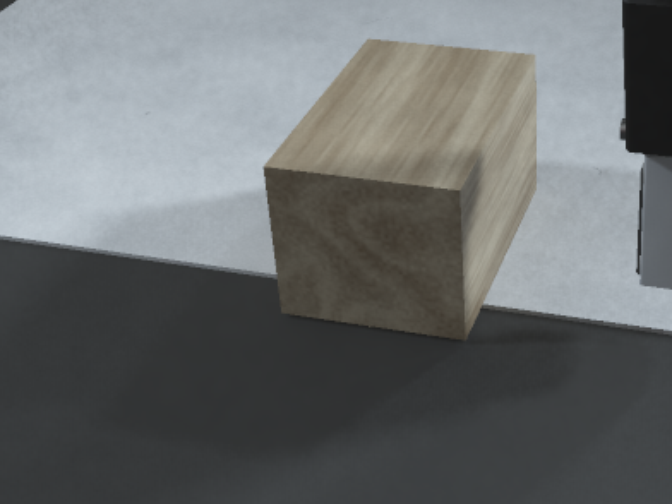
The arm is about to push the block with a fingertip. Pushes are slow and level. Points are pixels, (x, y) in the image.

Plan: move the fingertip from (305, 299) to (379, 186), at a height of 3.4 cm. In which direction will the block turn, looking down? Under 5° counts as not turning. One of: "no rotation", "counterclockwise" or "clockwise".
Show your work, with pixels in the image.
In the image, it goes mostly up.
The center of mass is at (413, 179). Projected to the push's height, it's at (410, 132).
The push's line passes through the center of mass.
Pushing up, through the center of mass, slides it with almost no turn.
Answer: no rotation
